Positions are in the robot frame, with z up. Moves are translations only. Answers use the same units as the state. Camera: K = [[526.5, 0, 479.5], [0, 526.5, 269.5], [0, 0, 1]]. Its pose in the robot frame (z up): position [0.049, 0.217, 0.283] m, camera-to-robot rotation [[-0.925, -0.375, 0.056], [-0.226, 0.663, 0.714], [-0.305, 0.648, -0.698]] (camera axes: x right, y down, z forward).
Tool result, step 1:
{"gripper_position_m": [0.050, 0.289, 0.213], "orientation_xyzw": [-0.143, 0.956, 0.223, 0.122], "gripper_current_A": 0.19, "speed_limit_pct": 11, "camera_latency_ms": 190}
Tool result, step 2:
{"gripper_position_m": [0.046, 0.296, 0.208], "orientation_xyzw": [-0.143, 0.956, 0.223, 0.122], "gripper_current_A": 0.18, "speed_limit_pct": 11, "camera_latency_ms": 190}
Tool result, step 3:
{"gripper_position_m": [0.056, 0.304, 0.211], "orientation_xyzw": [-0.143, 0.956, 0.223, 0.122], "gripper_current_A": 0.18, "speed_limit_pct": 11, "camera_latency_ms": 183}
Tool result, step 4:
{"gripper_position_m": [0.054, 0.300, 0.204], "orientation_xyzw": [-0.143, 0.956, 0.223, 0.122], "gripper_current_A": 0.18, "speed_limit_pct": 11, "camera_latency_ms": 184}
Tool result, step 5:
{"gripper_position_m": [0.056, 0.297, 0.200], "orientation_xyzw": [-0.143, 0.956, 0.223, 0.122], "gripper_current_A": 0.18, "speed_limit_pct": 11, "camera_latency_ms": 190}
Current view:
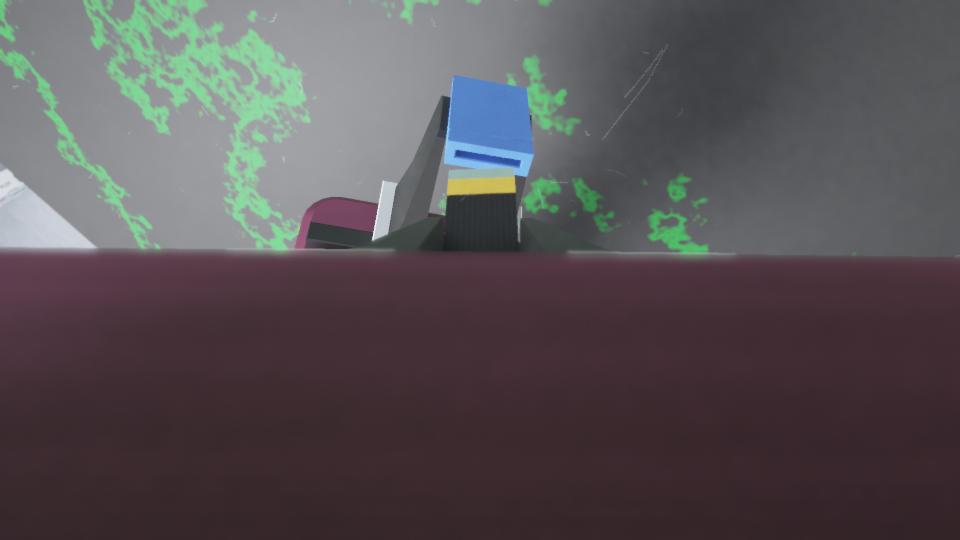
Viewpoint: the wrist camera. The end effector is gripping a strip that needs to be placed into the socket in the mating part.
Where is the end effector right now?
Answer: [0.056, 0.297, 0.200]
